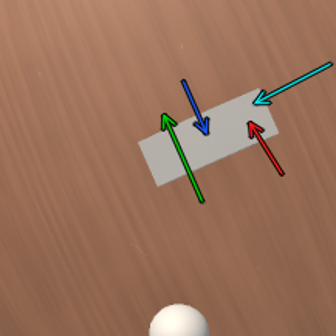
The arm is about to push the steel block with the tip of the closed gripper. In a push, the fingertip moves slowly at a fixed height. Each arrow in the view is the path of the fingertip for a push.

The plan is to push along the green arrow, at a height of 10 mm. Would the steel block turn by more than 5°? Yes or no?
Yes

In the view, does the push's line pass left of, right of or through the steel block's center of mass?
Left of it

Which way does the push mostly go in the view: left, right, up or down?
up
